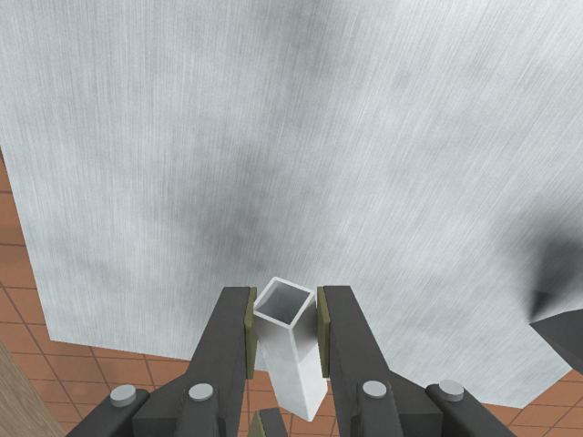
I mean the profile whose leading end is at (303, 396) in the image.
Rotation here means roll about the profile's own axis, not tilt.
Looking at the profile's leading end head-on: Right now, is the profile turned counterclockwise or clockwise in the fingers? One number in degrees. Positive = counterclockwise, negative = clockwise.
+31

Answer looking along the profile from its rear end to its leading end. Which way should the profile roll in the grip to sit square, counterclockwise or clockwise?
Counterclockwise

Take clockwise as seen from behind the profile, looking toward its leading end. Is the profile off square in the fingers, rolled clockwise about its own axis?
Yes

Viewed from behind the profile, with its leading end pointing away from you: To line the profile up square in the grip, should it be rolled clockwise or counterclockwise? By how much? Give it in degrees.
31° counterclockwise
